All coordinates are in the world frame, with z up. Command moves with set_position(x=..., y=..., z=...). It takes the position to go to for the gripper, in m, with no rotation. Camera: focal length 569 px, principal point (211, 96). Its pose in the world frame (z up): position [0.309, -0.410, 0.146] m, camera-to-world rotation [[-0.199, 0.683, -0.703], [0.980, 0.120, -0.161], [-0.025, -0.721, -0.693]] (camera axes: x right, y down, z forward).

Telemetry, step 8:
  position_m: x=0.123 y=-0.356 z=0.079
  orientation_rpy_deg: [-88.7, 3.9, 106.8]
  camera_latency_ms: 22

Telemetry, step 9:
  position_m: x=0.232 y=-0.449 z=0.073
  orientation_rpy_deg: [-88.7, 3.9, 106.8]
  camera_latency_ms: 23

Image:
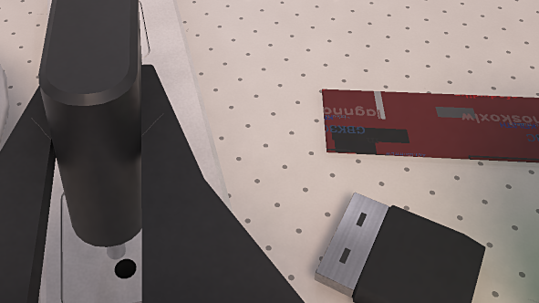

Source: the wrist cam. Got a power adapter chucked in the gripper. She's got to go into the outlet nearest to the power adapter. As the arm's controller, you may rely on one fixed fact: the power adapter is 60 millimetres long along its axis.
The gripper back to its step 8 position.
set_position(x=0.123, y=-0.356, z=0.079)

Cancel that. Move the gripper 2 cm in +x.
set_position(x=0.252, y=-0.449, z=0.073)
